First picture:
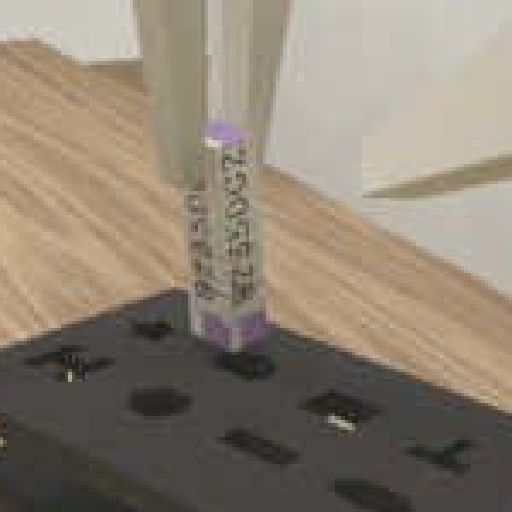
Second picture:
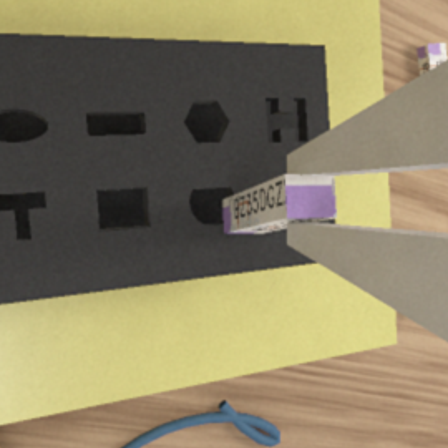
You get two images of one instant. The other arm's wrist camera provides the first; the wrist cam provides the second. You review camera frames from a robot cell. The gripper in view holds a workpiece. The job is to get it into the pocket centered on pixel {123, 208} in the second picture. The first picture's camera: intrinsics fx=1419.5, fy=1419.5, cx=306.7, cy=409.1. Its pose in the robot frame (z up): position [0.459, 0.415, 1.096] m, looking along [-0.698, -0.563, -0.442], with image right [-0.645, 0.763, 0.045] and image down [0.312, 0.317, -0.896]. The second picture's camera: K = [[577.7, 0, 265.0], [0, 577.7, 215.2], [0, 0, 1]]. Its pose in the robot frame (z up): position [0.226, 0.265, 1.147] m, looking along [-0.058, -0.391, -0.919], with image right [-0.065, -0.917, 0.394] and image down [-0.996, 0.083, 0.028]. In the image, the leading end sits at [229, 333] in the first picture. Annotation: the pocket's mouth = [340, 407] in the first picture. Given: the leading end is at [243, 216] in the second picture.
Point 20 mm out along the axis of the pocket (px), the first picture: [345, 328]
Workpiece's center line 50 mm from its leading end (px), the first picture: [214, 146]
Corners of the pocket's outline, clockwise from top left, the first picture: [296, 404], [331, 387], [385, 409], [351, 427]
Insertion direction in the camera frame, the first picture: [-0.05, 0.90, 0.44]
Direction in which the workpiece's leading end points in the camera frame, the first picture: [0.04, 0.85, 0.53]
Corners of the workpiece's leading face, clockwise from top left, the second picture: [222, 200], [262, 200], [264, 232], [224, 233]
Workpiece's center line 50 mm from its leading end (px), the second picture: [305, 197]
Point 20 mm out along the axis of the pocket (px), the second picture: [134, 209]
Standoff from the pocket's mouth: 4.2 mm
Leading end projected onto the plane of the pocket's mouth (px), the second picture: [239, 216]
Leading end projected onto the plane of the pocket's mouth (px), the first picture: [229, 348]

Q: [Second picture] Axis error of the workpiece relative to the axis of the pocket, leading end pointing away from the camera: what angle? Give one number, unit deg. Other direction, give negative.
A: 1

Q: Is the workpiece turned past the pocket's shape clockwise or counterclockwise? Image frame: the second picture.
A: clockwise

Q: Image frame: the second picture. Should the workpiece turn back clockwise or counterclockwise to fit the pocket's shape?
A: counterclockwise

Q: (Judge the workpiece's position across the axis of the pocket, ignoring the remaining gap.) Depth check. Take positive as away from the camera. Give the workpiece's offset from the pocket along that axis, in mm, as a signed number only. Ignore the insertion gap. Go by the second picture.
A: +41.8

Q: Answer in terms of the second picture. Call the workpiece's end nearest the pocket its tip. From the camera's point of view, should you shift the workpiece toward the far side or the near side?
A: The near side
